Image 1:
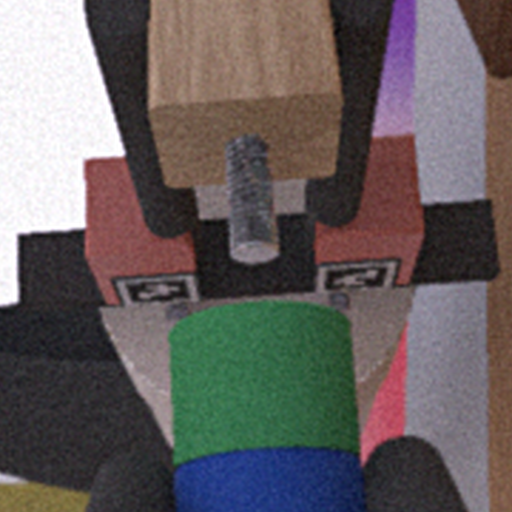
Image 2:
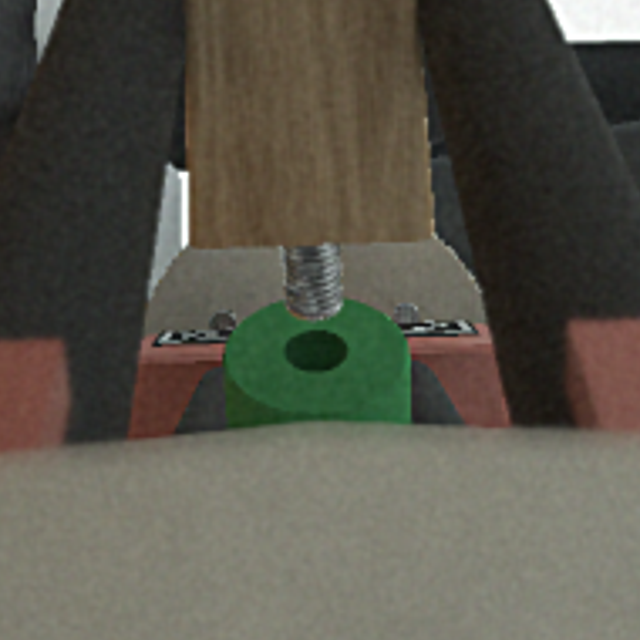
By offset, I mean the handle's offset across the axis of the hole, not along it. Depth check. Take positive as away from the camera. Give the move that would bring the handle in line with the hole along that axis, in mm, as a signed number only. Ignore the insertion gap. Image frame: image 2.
+8
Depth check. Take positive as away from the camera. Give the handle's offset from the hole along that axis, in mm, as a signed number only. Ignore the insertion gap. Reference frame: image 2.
-8
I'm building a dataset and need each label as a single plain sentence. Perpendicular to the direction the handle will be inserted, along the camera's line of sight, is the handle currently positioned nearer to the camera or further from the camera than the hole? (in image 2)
It is positioned nearer to the camera.
